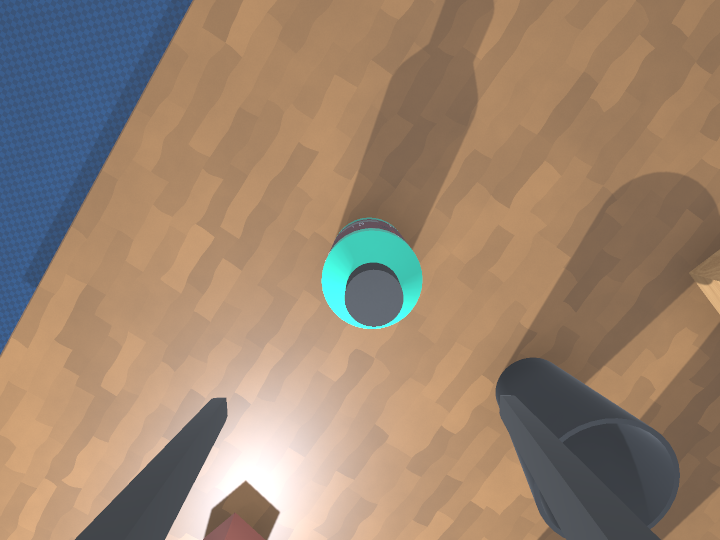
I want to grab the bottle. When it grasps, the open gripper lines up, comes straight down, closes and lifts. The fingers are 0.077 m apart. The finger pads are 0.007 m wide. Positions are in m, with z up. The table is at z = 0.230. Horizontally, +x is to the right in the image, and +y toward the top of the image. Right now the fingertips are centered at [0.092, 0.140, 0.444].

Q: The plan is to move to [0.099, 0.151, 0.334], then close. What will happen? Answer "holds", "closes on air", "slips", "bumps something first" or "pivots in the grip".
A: holds
